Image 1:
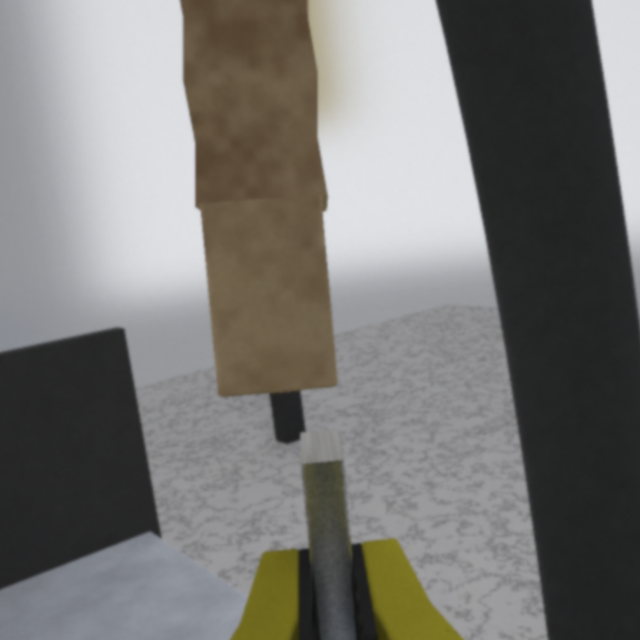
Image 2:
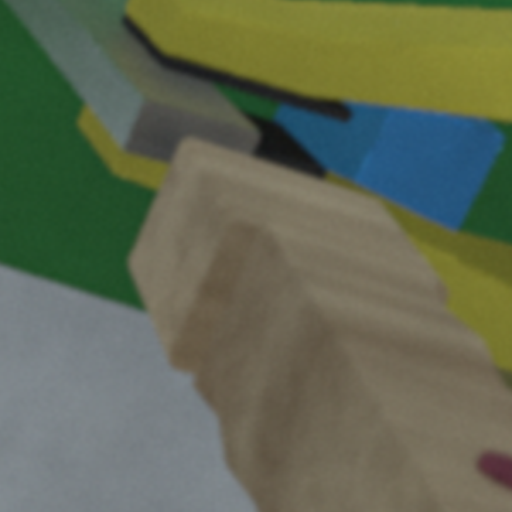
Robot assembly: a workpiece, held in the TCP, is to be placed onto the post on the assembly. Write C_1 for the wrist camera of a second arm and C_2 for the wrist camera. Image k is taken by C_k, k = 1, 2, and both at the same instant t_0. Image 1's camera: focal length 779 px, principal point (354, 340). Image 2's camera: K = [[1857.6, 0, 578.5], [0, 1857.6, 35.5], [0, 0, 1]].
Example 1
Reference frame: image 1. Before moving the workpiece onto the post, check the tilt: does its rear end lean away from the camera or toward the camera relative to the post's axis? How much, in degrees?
8° away
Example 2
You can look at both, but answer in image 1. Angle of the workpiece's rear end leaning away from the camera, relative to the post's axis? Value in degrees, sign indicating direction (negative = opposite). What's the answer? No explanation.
+8
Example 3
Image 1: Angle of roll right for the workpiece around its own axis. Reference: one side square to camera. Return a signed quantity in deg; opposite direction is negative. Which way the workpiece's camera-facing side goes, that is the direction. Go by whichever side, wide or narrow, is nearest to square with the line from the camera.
-3
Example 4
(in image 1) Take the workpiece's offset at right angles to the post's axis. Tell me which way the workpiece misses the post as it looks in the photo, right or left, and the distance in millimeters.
Left, 4.5 millimeters
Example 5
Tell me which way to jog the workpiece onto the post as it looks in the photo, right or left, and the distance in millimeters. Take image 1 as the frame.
Right, 4.5 millimeters
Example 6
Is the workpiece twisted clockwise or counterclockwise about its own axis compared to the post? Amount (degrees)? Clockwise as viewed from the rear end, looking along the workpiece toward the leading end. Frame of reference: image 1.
1° clockwise
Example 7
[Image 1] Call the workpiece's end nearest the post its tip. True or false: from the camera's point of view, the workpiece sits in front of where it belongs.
True
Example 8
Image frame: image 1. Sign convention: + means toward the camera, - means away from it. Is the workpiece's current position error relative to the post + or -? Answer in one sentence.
The error is +.
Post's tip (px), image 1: (321, 445)
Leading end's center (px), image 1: (282, 382)
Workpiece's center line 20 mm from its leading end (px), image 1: (268, 231)
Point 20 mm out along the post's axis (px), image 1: (308, 307)
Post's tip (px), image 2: (193, 141)
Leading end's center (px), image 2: (257, 233)
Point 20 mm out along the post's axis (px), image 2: (259, 217)
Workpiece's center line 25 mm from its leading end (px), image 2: (318, 336)
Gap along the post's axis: 1.11 cm
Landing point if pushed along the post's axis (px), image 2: (221, 191)
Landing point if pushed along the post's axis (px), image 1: (290, 461)
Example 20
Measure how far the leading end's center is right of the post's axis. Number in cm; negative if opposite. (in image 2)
+0.26
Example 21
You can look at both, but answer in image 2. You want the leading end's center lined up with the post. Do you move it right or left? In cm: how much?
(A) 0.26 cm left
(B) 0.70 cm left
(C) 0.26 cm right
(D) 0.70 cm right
A
